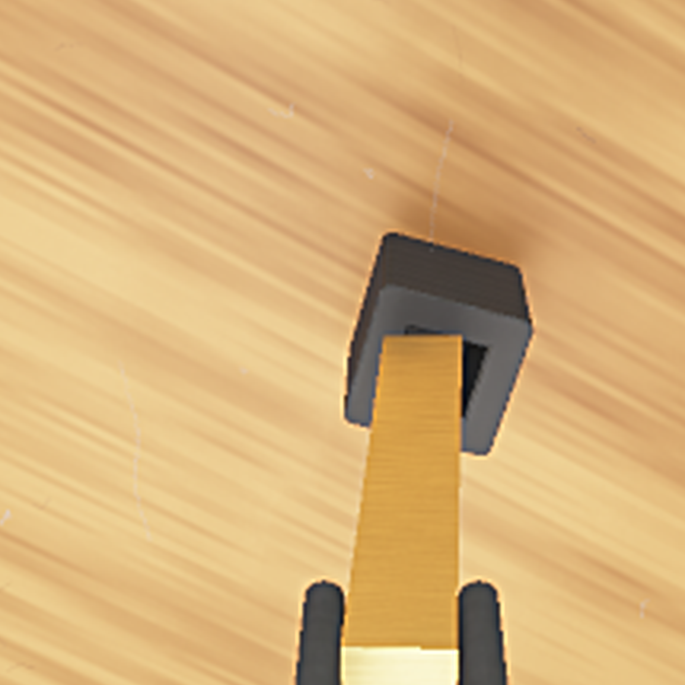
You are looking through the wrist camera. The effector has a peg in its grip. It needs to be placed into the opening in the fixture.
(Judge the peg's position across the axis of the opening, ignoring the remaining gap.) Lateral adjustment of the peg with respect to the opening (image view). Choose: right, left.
Right
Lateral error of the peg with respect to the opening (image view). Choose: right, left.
Left
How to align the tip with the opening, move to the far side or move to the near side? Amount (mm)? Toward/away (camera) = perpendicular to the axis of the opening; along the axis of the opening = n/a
Far side, 4 mm
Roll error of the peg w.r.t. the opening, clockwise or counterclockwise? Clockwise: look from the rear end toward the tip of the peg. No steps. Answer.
Counterclockwise
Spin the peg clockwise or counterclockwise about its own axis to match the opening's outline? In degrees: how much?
Clockwise, 16.0 deg
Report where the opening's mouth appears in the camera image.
[437, 374]
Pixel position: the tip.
[422, 371]
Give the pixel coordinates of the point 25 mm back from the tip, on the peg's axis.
[417, 444]
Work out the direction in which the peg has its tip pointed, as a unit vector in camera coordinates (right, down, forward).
[0.04, -0.42, 0.91]
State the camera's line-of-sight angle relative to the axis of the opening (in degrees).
25.1 deg
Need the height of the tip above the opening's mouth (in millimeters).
7 mm
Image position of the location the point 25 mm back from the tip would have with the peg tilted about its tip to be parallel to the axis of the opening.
[425, 444]
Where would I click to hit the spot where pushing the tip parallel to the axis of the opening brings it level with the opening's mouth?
[422, 354]
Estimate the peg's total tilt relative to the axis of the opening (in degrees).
2.6 deg
